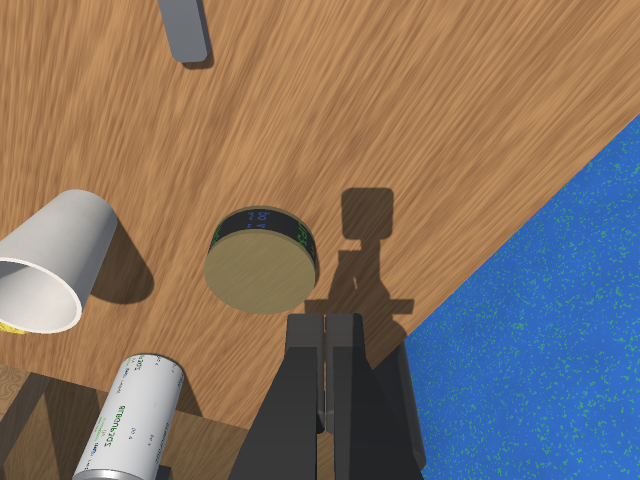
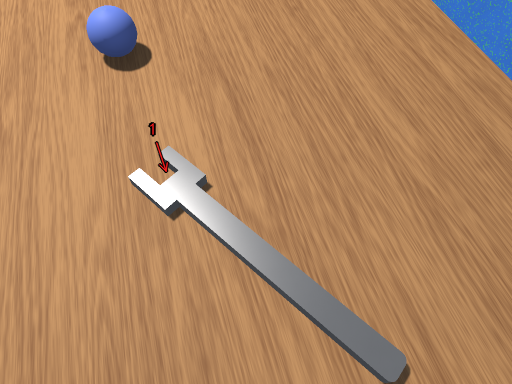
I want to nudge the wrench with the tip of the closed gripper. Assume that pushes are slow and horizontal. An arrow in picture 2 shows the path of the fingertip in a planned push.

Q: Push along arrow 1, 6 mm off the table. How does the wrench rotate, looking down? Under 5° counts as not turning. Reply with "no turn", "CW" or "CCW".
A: no turn
